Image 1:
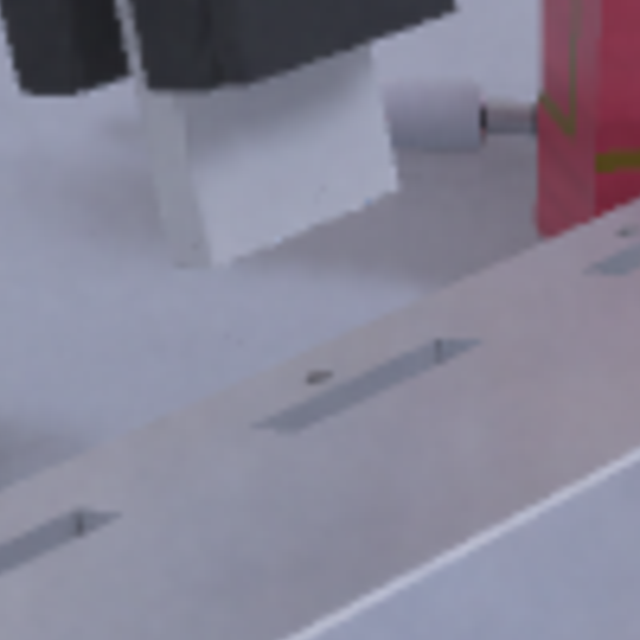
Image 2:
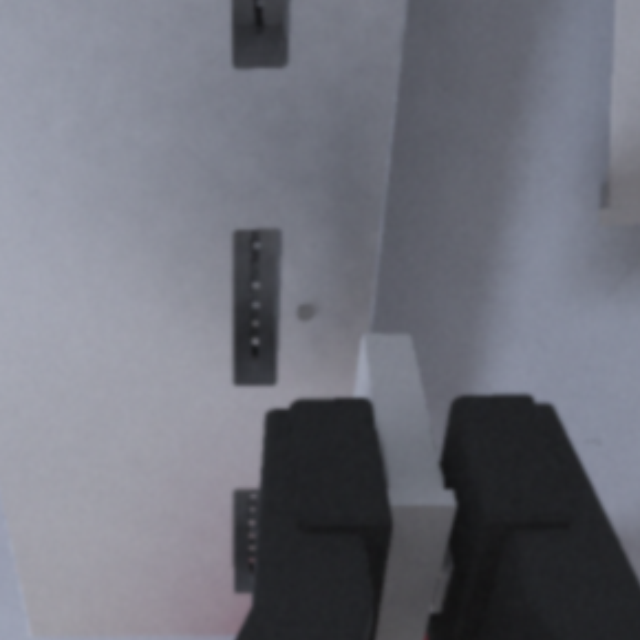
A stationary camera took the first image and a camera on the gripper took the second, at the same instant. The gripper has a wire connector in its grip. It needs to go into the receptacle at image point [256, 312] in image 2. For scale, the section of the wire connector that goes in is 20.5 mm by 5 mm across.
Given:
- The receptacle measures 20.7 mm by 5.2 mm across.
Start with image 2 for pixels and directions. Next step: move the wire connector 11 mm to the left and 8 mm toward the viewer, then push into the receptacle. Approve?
Yes. It's already straight, so go ahead.
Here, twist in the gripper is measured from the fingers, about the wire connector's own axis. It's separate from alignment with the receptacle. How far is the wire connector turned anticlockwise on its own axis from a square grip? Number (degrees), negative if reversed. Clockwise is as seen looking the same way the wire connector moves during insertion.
-1.9
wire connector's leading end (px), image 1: [288, 229]
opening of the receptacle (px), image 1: [370, 383]
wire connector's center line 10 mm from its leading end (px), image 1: [262, 105]
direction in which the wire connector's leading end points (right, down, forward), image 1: [0.20, 0.97, 0.12]
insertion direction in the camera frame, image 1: [0.19, 0.98, 0.10]
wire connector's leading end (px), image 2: [374, 411]
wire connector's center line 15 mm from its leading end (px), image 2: [390, 508]
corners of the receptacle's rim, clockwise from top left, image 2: [232, 229], [282, 228], [277, 386], [232, 386]
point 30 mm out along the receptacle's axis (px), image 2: [267, 504]
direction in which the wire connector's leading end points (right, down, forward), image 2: [0.02, -0.70, 0.71]
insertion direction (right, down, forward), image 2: [0.01, -0.71, 0.70]
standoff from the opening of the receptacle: 10 mm
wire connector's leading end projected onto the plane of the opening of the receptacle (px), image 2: [364, 356]
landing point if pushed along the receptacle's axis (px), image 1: [312, 348]
